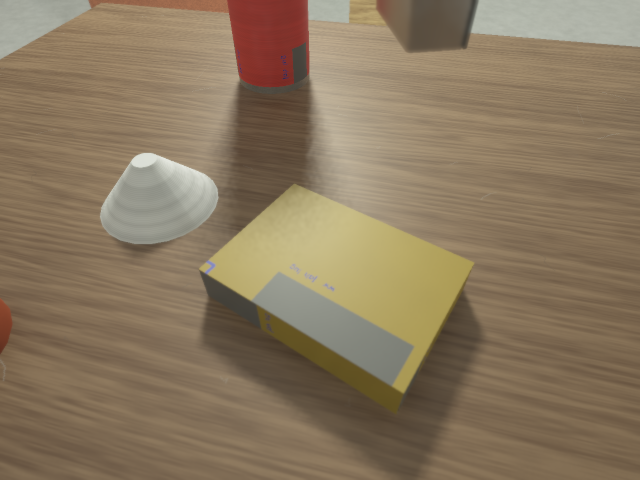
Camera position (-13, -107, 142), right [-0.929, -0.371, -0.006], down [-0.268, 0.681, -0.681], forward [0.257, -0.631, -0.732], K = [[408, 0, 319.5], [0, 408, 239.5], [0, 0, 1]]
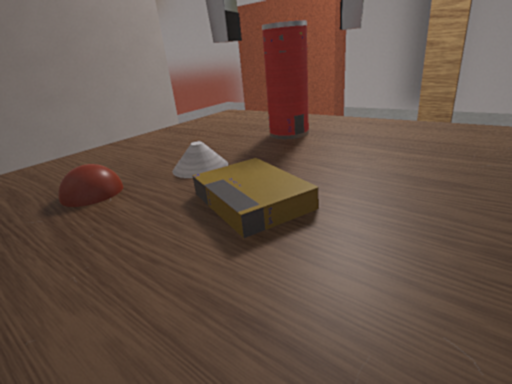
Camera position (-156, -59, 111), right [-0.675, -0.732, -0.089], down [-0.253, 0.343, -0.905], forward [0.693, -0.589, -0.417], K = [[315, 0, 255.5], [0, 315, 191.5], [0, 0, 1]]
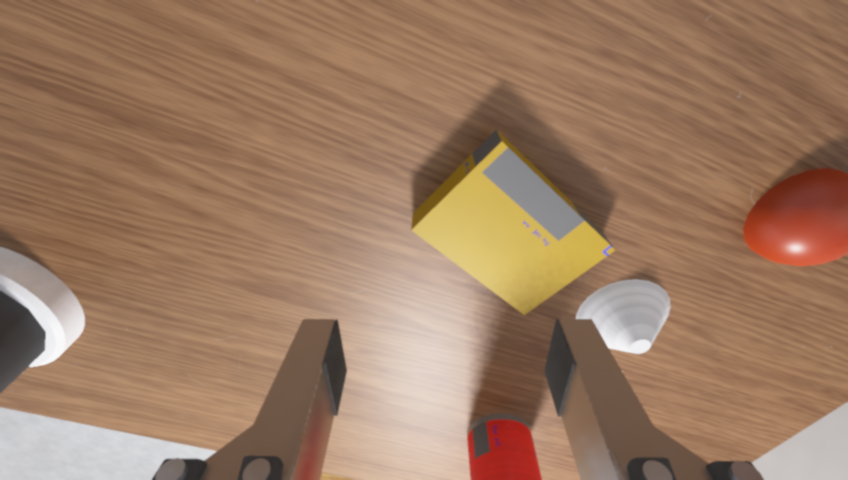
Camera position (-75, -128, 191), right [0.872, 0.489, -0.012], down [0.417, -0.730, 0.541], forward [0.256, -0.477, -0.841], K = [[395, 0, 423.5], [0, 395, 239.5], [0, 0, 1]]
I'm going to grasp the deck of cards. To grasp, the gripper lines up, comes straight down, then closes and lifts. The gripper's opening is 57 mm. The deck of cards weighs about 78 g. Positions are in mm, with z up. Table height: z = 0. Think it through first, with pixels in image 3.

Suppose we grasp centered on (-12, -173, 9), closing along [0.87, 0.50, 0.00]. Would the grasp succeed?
Open fingertips: (436, 158) and (554, 157)
Their height above the table: 9 mm
Way in: clear.
The fingers overlap it by 9 mm from their tips.
They meet a corner or a slope.
That's too steep for friction to hold.
Answer: No.
